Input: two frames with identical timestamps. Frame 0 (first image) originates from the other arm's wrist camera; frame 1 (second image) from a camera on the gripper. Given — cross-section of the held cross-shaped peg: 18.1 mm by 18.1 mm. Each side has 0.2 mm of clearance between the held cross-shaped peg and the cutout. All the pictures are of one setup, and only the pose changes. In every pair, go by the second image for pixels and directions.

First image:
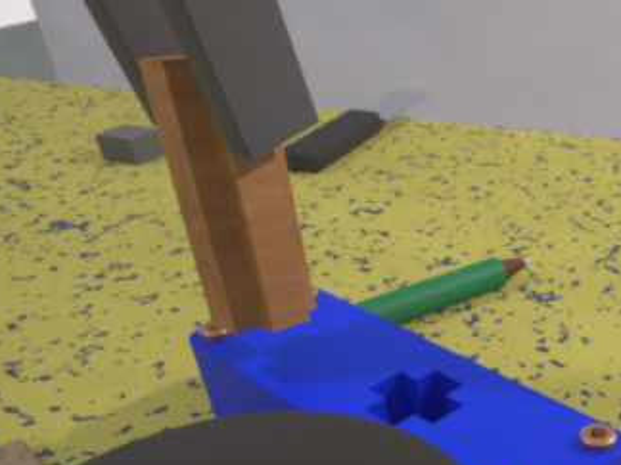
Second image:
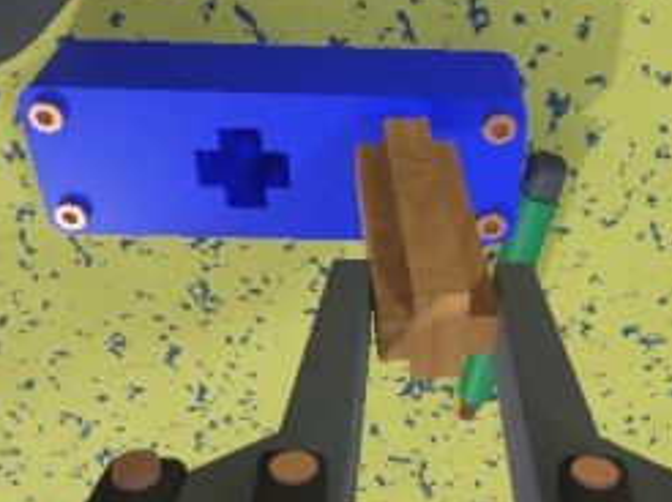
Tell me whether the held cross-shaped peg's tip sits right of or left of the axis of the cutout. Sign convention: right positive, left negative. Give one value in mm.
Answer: 30.0
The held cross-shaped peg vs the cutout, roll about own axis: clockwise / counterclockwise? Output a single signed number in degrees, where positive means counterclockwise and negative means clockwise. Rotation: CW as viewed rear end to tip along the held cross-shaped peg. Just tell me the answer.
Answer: 0
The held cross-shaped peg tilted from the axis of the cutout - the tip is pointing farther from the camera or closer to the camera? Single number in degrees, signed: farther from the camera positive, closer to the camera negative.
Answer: -4
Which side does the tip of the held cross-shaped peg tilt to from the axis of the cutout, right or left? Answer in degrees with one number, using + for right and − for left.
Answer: -8
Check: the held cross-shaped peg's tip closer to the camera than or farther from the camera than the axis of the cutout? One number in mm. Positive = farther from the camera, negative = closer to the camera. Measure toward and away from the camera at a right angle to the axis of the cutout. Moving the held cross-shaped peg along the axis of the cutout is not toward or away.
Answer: -14.8
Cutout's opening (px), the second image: [243, 169]
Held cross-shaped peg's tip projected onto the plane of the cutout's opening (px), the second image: [405, 134]
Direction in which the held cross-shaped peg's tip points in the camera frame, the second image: [-0.14, -0.67, 0.73]

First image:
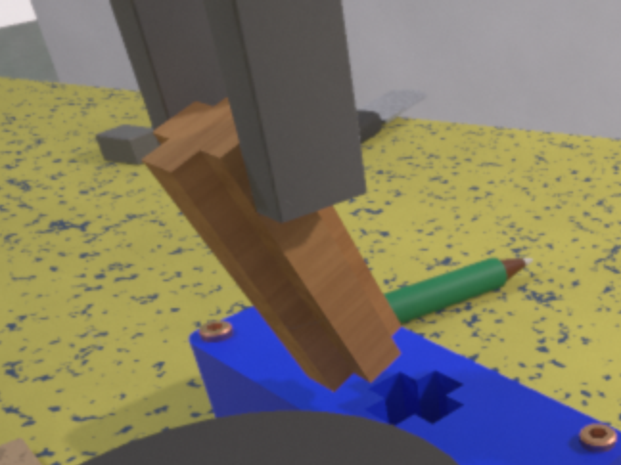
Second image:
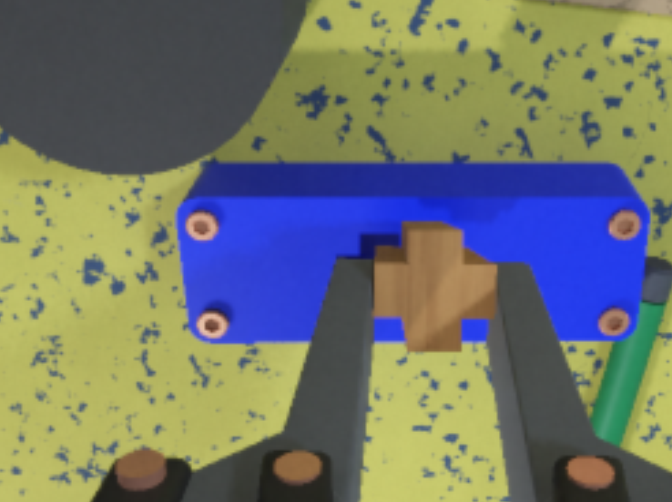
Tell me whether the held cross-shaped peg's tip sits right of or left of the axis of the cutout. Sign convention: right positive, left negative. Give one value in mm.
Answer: 8.4
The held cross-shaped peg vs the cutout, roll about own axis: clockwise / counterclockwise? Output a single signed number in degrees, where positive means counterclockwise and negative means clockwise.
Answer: -1
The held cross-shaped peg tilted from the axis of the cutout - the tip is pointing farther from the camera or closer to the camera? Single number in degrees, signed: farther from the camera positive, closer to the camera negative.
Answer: 21
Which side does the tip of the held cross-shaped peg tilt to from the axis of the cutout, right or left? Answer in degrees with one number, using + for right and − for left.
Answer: -1
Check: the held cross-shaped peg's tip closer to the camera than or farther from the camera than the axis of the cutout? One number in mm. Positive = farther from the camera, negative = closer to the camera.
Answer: -6.1
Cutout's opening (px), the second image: [380, 273]
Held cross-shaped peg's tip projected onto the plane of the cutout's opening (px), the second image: [420, 247]
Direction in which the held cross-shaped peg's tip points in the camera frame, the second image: [-0.05, -0.08, 1.00]
